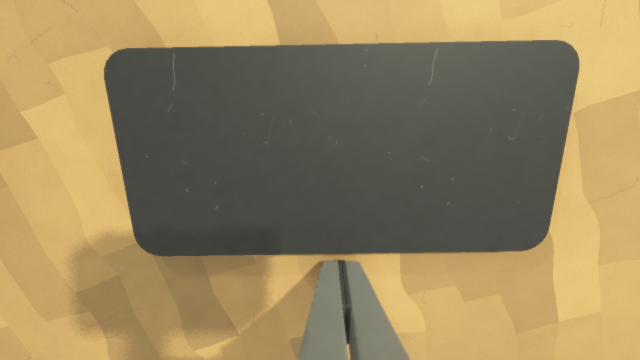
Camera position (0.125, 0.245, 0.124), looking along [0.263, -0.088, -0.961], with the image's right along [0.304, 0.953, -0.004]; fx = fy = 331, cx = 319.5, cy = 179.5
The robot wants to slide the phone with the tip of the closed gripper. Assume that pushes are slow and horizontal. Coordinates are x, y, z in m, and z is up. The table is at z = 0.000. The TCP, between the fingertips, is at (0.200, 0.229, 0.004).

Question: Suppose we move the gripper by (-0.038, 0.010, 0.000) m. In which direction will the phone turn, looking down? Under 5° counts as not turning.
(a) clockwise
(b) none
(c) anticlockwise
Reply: b
